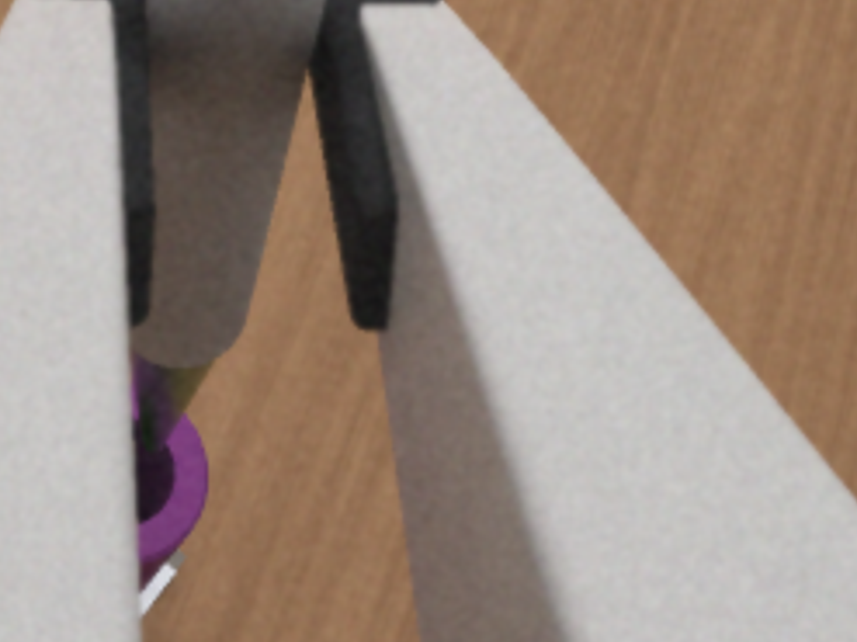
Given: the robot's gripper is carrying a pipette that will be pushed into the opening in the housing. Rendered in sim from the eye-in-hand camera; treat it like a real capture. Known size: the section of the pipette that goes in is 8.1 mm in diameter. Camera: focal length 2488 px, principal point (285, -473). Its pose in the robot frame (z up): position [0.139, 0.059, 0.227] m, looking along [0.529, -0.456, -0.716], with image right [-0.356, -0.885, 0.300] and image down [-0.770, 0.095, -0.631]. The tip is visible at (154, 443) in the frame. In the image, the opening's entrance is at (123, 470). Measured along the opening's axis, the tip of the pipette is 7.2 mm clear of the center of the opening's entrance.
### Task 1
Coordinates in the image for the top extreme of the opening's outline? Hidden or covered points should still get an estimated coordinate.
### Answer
(125, 416)
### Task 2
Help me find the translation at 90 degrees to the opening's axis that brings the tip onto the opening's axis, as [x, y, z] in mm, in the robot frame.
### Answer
[0.3, 0.9, -0.1]
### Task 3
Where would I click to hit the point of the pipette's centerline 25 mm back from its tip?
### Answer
(174, 330)
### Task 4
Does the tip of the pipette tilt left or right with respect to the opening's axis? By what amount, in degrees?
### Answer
9.1° right
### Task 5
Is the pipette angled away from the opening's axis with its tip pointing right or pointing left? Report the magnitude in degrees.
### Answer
9.1° right
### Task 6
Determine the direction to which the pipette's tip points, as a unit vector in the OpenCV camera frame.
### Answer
[-0.10, 0.60, 0.79]
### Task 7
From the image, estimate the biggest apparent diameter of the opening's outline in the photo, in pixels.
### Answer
110
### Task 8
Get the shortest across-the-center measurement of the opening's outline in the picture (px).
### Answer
103
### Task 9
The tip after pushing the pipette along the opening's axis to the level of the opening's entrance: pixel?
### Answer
(134, 470)
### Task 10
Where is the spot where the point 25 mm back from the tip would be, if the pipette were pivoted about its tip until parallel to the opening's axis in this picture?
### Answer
(231, 333)
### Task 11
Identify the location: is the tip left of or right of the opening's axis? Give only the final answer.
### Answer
right
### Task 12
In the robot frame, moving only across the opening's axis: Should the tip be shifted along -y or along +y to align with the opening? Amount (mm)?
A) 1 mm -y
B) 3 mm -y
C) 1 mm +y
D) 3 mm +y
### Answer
C
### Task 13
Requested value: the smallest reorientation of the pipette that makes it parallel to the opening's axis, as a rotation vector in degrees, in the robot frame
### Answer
[9, -3, 1]
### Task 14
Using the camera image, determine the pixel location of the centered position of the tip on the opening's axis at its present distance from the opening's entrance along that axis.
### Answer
(142, 443)
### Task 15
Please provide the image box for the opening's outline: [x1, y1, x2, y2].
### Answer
[70, 416, 175, 526]
